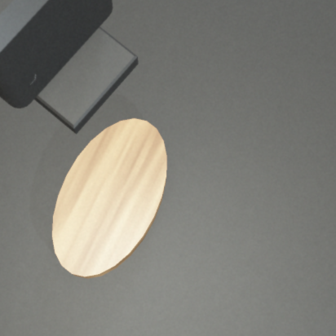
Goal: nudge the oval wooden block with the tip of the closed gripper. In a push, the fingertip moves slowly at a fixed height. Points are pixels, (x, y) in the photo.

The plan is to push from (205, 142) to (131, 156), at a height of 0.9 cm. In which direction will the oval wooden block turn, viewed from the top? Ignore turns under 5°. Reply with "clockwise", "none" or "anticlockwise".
anticlockwise
